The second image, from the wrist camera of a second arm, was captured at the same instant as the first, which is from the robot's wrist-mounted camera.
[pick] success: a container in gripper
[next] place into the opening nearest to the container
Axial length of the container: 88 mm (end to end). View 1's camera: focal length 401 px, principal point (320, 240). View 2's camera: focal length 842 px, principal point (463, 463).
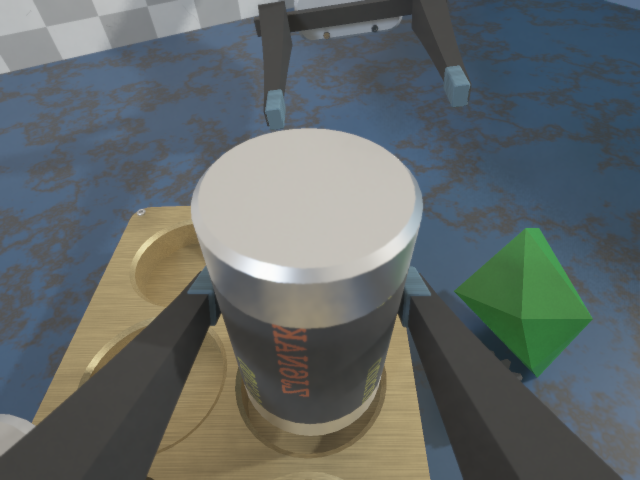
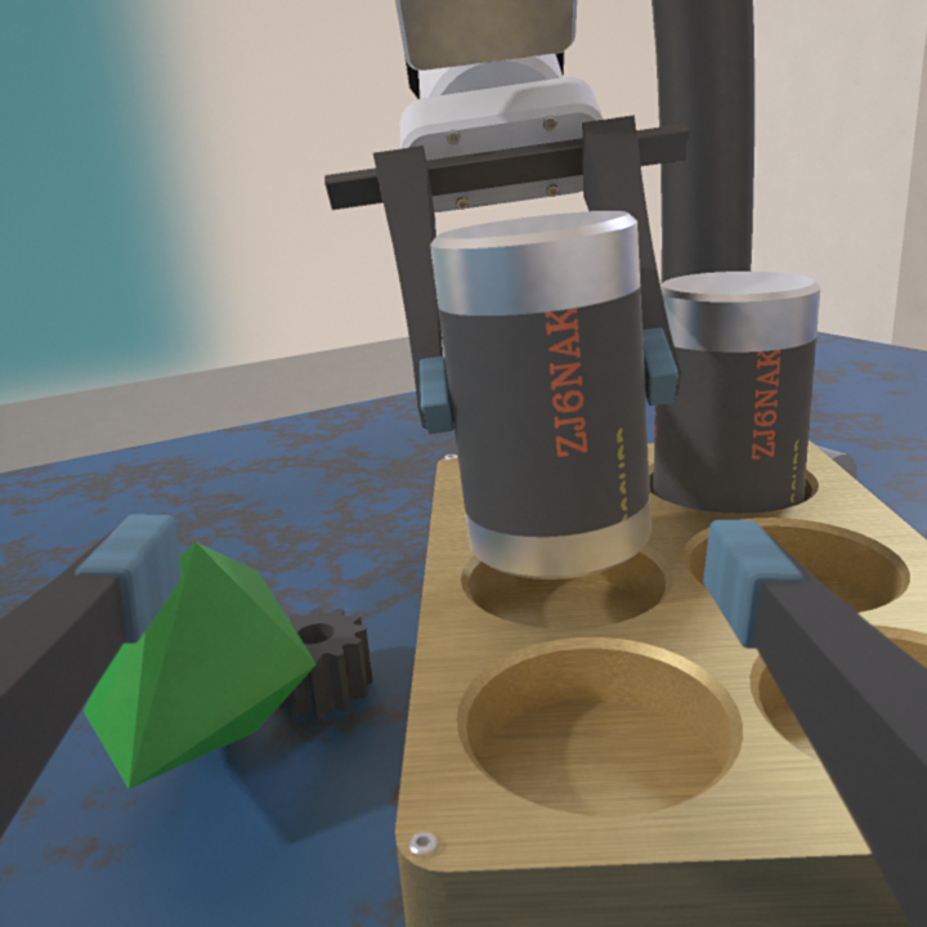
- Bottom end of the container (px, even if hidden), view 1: (312, 365)
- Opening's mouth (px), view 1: (310, 375)
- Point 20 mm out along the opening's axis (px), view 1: (306, 351)
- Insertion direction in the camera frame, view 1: [0.05, 0.69, 0.73]
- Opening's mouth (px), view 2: (565, 573)
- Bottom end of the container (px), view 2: (559, 538)
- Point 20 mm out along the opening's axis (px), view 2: (563, 510)
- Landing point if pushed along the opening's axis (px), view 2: (560, 571)
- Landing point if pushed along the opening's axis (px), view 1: (313, 377)
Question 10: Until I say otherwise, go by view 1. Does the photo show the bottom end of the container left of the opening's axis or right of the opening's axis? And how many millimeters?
1.2 mm right
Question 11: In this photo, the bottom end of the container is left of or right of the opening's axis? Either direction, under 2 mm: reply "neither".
neither
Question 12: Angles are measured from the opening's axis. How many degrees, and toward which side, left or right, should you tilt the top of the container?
3.1 degrees, left
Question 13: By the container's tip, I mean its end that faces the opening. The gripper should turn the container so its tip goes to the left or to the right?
So the tip goes to the right.
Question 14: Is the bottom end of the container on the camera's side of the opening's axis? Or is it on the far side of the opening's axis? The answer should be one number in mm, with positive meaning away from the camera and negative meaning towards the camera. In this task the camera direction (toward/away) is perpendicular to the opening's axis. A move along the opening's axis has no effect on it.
-1.2
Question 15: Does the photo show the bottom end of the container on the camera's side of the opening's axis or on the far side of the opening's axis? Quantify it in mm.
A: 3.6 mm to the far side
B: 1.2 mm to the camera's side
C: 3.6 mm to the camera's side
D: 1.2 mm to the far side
B
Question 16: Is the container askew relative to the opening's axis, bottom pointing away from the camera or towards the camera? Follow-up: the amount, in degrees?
0.5 deg away
